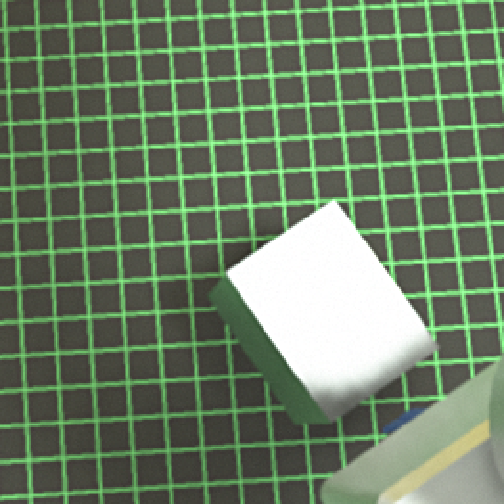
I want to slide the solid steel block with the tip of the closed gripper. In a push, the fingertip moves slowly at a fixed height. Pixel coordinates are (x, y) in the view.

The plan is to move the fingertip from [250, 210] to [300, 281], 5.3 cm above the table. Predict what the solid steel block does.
It slides along with almost no turn.

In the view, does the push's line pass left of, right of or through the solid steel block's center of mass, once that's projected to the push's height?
Through it

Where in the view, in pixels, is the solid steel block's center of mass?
[313, 319]

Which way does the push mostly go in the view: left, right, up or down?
down
